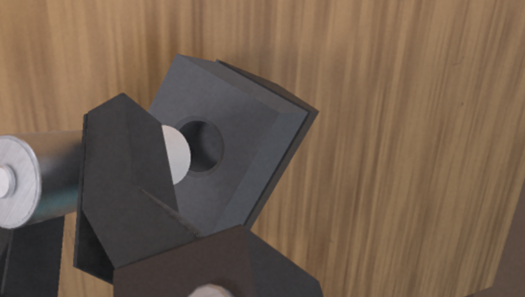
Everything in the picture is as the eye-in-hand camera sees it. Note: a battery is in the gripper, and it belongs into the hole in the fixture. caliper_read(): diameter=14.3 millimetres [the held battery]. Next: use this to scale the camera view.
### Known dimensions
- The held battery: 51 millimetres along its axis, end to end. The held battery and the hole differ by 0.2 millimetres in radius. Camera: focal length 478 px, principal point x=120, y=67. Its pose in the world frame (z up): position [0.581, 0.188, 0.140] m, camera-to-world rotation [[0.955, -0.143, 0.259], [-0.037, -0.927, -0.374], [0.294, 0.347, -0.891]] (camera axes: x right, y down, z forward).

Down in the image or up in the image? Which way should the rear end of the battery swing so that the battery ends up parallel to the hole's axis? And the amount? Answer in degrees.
0.0 degrees
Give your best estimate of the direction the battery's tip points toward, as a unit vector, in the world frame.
[0.74, -0.40, -0.55]
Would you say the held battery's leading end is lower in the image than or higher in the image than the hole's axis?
Lower
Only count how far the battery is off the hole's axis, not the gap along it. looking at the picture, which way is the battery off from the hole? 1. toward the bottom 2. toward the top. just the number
1
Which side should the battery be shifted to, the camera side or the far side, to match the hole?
The far side, 3.0 mm.
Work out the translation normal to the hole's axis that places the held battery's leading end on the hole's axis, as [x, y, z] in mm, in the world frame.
[-2.0, -0.3, -2.4]
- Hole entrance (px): x=195, y=146
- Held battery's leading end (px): x=163, y=155
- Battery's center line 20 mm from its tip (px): x=116, y=163
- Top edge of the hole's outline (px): x=190, y=120
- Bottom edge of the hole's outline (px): x=200, y=172
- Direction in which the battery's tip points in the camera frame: [0.56, 0.07, 0.83]
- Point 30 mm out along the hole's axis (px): x=140, y=154
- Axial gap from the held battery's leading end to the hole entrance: 24.3 mm
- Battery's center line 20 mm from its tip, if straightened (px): x=116, y=163
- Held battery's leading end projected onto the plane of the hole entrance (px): x=205, y=148
